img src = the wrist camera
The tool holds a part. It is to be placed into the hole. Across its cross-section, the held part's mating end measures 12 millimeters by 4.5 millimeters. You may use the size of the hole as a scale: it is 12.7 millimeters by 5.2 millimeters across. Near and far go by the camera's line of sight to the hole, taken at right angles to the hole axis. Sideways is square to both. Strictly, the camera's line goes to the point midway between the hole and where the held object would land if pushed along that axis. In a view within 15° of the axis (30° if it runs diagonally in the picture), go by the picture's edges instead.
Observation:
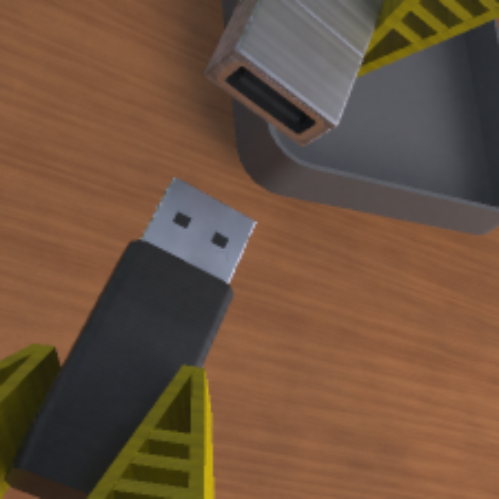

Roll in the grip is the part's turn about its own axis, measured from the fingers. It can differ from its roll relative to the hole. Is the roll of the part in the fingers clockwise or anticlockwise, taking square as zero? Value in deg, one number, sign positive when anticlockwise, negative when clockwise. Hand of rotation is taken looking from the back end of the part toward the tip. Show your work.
Across its tip, its midline runs from x=169, y=182 to x=251, y=227
Square in the fingers, that would run from x=168, y=197 to x=253, y=214
So it's rolled about 32° clockwise
Answer: -32

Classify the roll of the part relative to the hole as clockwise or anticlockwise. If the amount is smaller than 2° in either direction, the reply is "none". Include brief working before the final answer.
Across its tip, its midline runs from x=169, y=182 to x=251, y=227
Matched to the hole, that would run from x=172, y=179 to x=247, y=231
So it's rolled about 11° anticlockwise
Answer: Anticlockwise

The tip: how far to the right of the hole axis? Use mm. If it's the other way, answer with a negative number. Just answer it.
-1.8

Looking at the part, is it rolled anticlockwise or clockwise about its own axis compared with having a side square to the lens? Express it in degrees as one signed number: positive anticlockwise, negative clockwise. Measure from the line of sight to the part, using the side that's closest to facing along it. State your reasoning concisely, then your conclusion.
Across its tip, its midline runs from x=169, y=182 to x=251, y=227
Square to the camera, that would run from x=168, y=184 to x=252, y=226
So it's rolled about 5° clockwise
Answer: -5

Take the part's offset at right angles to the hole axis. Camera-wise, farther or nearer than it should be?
Farther

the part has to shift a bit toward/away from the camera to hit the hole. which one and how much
toward, 6.4 mm

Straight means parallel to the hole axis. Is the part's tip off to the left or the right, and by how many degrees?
The right, 2°

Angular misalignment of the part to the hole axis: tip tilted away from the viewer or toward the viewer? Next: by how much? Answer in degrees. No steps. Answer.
4° away

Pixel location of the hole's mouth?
x=271, y=101

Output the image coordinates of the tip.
x=211, y=205

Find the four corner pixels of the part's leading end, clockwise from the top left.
x=174, y=174, x=257, y=220, x=245, y=234, x=164, y=190

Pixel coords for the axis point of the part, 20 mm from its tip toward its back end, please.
x=153, y=325

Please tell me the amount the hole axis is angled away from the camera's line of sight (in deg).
53

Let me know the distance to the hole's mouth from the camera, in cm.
13.6 cm

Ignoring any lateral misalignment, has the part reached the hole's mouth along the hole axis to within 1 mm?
No

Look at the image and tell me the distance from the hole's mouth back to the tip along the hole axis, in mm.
15.5

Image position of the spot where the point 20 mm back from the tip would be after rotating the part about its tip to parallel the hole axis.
x=156, y=331

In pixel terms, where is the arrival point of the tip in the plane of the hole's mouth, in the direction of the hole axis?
x=248, y=120

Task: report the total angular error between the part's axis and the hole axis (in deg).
5
